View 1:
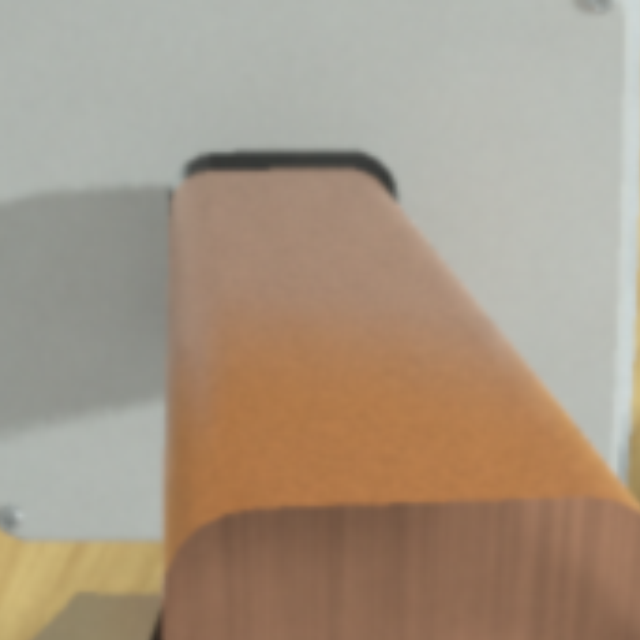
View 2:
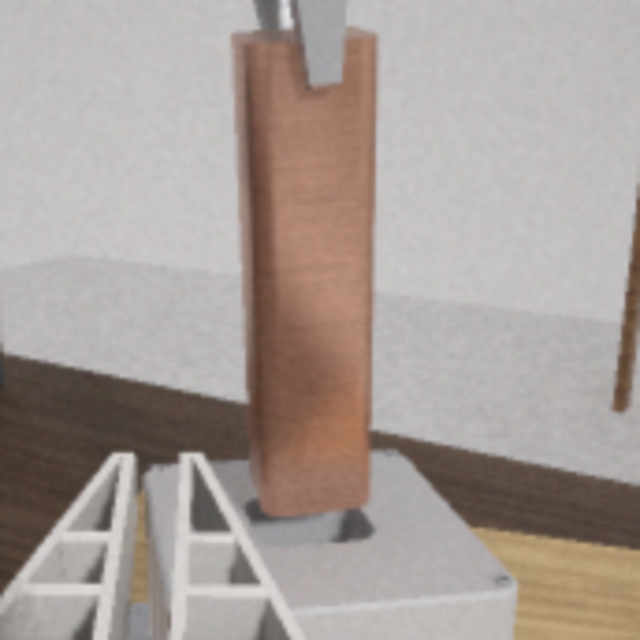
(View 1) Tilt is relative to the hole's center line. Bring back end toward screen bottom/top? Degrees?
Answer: Toward screen top, 3.3°

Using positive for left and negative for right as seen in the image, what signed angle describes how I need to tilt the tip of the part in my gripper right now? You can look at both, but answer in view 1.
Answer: -7.5°

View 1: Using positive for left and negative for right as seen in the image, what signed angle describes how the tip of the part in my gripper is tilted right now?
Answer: 7.5°

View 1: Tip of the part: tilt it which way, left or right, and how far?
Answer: 7.5° to the right
